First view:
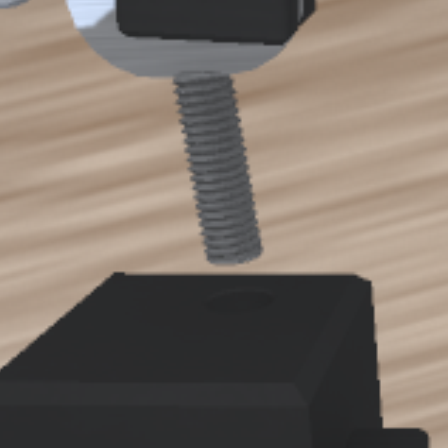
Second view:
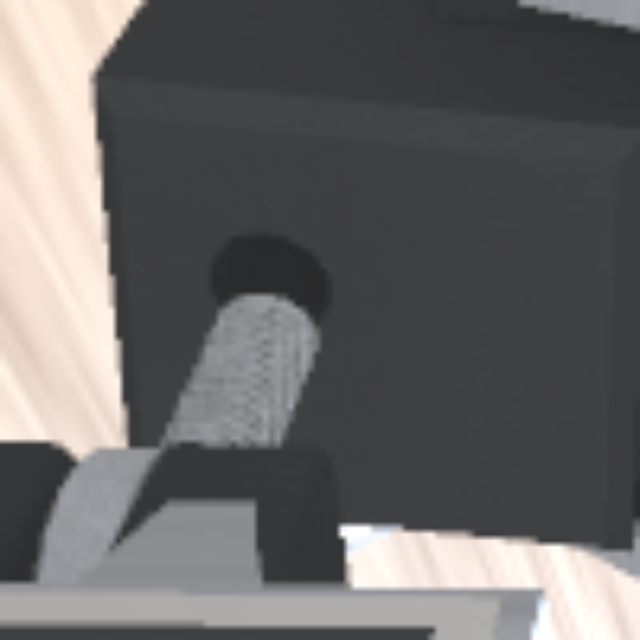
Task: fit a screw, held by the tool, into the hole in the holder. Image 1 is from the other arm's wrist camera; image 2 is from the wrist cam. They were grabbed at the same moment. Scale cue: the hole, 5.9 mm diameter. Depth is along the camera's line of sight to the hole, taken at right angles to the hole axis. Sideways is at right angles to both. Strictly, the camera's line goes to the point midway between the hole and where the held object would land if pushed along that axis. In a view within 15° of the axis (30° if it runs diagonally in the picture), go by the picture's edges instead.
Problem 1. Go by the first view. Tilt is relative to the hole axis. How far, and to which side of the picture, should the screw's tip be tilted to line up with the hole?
3° to the left
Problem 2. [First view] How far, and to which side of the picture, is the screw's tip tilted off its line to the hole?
3° to the right
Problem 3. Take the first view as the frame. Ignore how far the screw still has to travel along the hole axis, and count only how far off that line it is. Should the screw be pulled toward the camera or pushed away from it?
pushed
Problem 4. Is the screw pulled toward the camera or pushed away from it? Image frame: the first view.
pulled
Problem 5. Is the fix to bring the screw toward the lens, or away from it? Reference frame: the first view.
Away from the lens, 1 mm.
